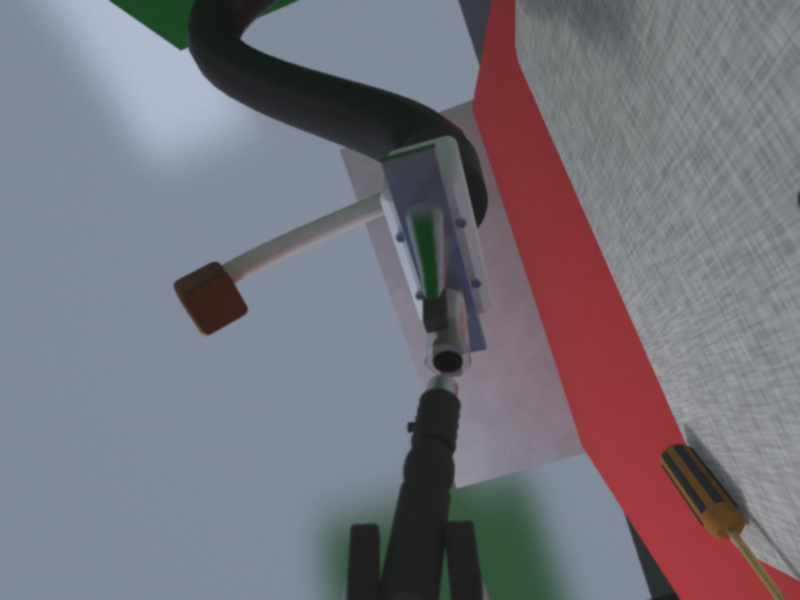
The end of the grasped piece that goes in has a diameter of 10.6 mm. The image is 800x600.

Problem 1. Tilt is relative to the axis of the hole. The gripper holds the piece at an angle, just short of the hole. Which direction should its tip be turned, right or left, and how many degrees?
Left, 8 degrees
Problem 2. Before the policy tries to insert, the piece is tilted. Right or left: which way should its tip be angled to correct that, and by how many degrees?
Left, 8 degrees
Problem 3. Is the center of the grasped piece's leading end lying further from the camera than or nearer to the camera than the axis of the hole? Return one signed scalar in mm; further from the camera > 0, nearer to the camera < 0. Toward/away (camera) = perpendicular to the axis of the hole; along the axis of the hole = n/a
0
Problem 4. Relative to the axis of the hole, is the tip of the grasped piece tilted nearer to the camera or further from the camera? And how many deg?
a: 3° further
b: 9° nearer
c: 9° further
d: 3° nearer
a
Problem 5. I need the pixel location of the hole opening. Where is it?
(447, 362)
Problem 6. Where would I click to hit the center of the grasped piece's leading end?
(442, 386)
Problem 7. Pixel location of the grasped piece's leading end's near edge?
(442, 374)
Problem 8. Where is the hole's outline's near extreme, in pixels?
(447, 350)
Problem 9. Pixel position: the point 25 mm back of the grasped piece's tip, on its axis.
(433, 442)
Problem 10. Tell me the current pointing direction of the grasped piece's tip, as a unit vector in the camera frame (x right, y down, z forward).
[0.19, -0.51, 0.84]
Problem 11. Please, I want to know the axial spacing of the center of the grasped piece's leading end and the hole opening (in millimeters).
12
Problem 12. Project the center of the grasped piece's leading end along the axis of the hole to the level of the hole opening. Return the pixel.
(441, 362)
